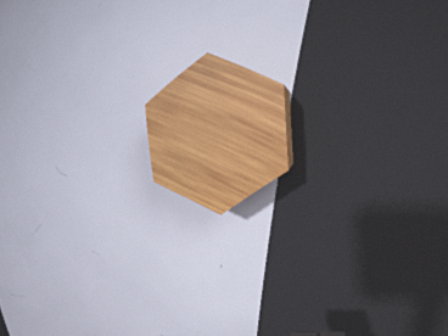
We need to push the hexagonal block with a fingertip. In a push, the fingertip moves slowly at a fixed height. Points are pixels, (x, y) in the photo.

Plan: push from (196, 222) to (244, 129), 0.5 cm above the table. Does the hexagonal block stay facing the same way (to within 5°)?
No

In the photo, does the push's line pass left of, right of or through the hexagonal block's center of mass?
Right of it

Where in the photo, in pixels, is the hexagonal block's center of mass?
(221, 132)

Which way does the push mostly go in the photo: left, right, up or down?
up
